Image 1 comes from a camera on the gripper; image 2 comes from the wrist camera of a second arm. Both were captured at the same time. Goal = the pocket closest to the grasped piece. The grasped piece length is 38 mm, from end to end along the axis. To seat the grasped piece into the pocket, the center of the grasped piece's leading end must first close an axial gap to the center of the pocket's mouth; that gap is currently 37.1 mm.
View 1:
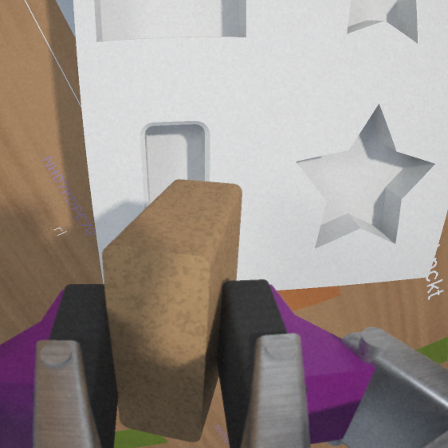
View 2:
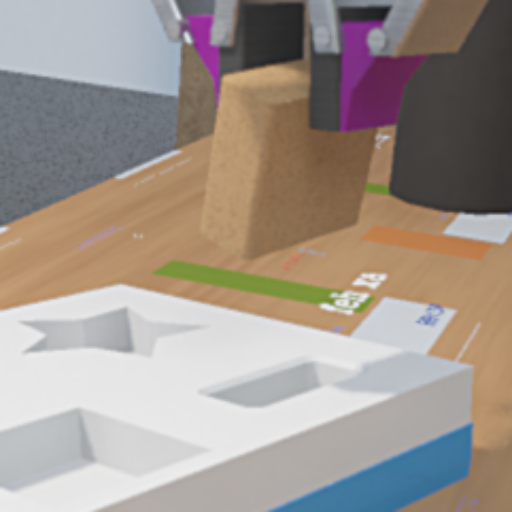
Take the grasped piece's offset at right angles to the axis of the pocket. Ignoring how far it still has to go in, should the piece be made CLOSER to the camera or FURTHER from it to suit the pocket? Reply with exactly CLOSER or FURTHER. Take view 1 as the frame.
CLOSER
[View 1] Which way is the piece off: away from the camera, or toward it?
away
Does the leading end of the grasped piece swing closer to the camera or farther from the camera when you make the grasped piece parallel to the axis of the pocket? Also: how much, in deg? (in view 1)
8 deg closer
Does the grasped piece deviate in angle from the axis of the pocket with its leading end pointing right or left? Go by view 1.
Right
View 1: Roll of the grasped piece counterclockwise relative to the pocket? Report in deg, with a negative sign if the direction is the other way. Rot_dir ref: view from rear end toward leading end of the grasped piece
-1
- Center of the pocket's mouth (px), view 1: [176, 191]
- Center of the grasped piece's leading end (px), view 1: [204, 261]
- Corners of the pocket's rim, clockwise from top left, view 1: [143, 127], [205, 125], [205, 247], [151, 250]
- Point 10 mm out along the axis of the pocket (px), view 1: [177, 203]
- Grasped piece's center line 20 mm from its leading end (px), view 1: [183, 304]
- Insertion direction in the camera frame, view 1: [-0.03, -0.47, 0.88]
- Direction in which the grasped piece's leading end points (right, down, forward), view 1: [0.27, -0.38, 0.88]
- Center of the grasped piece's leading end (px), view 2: [281, 227]
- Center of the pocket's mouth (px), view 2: [286, 379]
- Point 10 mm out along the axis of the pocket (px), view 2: [286, 341]
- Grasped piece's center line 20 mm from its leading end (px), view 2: [295, 151]
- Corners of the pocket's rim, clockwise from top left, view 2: [198, 391], [313, 355], [368, 368], [255, 408]
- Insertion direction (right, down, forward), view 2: [-0.01, 0.94, 0.34]
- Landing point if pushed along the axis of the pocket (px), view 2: [280, 372]
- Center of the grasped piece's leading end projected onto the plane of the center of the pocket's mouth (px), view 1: [193, 201]
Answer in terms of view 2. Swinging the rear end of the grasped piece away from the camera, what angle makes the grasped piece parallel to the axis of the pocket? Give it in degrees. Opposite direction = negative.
16
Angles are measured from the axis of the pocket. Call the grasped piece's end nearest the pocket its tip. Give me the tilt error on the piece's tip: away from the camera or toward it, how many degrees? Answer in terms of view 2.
Away from the camera, 16°
